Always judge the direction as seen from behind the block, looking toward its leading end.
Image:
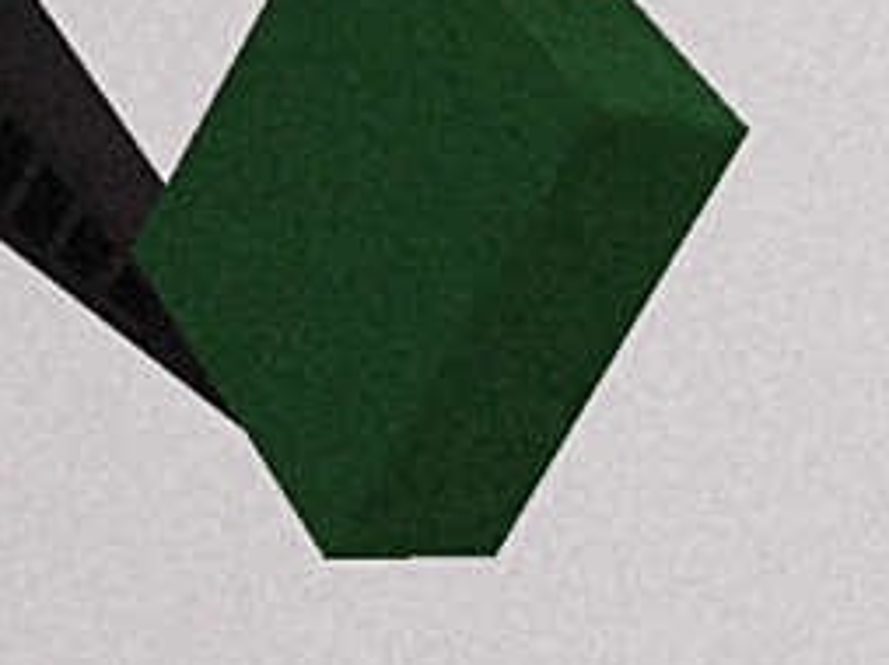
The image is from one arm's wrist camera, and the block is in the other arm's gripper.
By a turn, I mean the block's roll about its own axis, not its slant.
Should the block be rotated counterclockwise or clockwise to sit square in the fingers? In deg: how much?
Counterclockwise, 3 deg
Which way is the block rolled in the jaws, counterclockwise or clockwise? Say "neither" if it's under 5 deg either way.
neither
